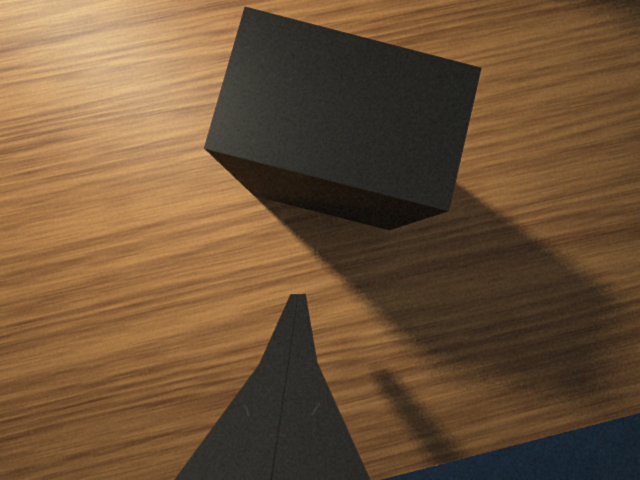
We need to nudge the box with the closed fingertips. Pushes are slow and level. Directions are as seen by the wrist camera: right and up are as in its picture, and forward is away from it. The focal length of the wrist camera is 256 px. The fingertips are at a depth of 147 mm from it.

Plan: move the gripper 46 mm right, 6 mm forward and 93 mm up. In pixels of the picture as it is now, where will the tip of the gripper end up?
[375, 142]

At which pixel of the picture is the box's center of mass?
[336, 149]

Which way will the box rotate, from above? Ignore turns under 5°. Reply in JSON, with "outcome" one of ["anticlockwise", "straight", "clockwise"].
{"outcome": "anticlockwise"}
